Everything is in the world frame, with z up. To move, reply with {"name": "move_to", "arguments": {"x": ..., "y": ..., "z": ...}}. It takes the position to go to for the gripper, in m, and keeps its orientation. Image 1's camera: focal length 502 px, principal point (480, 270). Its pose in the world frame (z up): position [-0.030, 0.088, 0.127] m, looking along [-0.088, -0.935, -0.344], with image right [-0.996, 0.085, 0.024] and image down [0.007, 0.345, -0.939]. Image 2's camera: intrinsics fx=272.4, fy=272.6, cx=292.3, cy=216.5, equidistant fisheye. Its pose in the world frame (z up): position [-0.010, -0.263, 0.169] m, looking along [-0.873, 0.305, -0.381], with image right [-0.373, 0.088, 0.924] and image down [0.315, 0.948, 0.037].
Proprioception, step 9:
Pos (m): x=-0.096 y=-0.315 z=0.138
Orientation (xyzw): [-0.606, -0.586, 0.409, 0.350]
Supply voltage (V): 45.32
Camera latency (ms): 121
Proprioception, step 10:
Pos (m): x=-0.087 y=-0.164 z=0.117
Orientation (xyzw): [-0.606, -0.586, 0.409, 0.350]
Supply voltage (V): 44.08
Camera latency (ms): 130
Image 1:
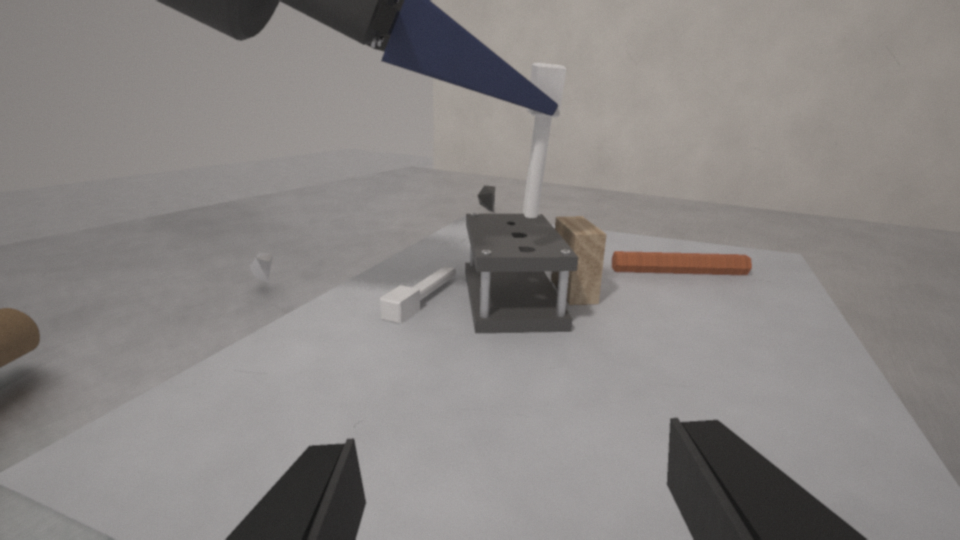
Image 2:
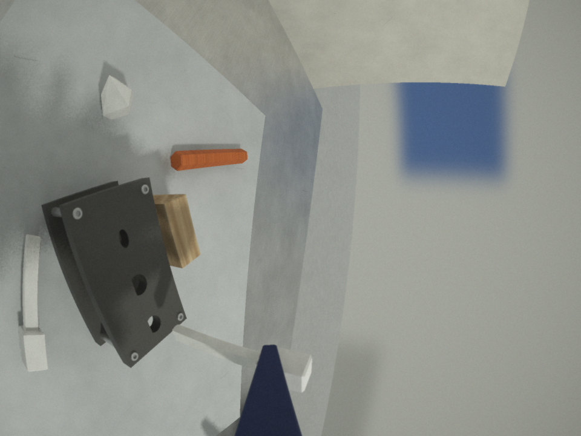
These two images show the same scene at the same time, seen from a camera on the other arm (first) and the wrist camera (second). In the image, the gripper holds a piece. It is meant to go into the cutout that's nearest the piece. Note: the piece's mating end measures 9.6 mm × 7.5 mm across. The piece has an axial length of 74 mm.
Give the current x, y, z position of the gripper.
x=-0.087 y=-0.164 z=0.117
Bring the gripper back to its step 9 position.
{"name": "move_to", "arguments": {"x": -0.096, "y": -0.315, "z": 0.138}}
